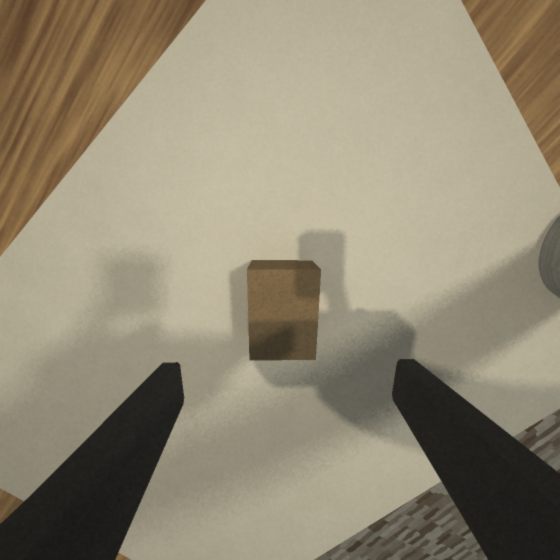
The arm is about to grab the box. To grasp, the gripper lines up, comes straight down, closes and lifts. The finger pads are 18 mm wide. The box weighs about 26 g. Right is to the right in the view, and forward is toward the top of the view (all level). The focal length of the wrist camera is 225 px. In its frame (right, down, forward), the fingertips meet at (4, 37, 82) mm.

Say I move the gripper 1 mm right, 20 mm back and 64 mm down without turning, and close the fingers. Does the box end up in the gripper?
No.

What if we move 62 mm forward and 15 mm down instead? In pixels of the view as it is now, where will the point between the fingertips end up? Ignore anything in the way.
(288, 203)

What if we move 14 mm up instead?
(292, 409)
